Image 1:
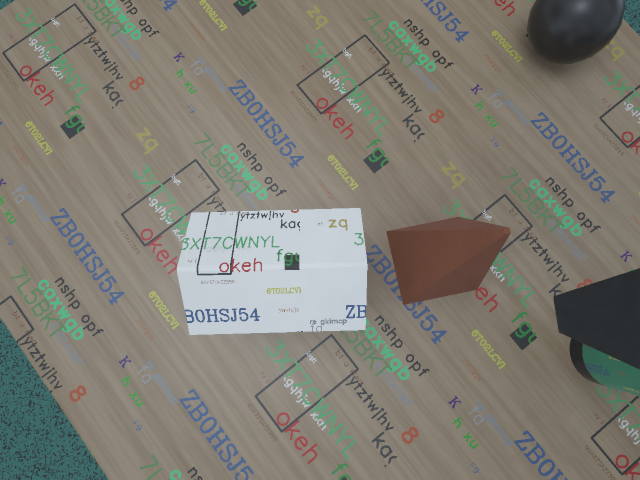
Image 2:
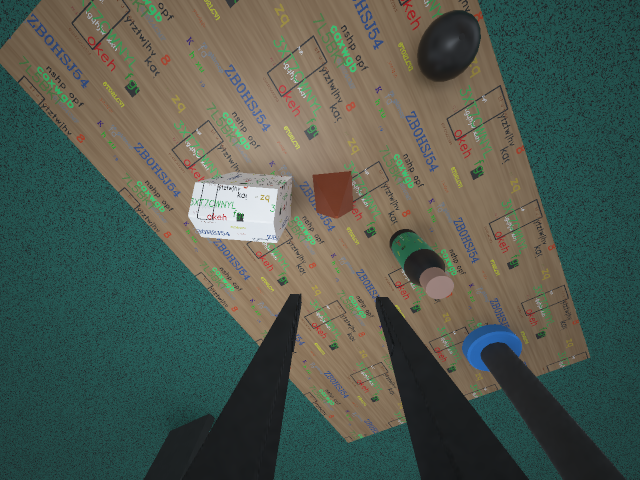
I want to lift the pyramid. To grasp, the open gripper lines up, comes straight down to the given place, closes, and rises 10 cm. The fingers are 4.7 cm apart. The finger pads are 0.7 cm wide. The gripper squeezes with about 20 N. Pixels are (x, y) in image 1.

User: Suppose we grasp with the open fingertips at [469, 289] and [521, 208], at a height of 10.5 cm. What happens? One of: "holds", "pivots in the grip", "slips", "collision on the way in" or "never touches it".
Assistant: slips
